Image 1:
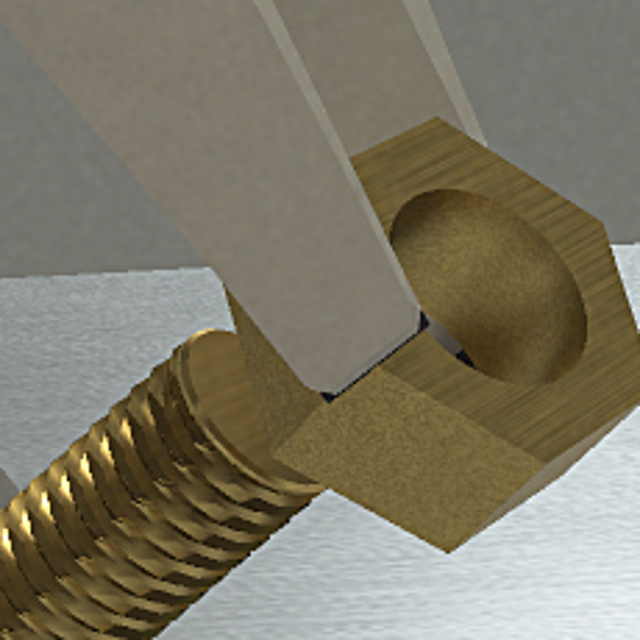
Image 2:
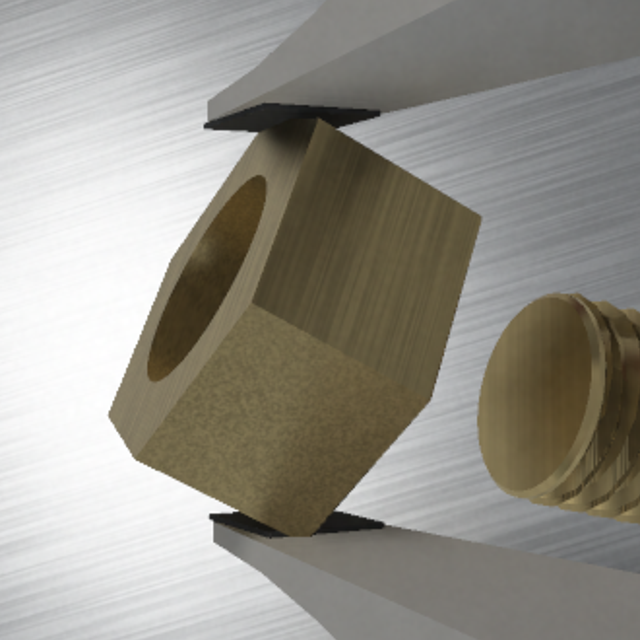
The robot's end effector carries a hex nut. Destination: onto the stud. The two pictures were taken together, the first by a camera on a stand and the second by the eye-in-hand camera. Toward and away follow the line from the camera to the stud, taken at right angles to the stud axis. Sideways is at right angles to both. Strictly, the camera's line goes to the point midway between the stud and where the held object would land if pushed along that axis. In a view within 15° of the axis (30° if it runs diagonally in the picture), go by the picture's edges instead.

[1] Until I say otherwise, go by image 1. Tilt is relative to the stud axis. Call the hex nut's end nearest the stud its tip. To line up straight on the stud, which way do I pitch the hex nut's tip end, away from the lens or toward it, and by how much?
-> Toward the lens, 15°
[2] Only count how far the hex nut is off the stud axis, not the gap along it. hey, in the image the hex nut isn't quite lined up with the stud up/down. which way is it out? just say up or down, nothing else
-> down
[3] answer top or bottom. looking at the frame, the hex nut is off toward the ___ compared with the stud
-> bottom
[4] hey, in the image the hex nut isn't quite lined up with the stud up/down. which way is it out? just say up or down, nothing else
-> down
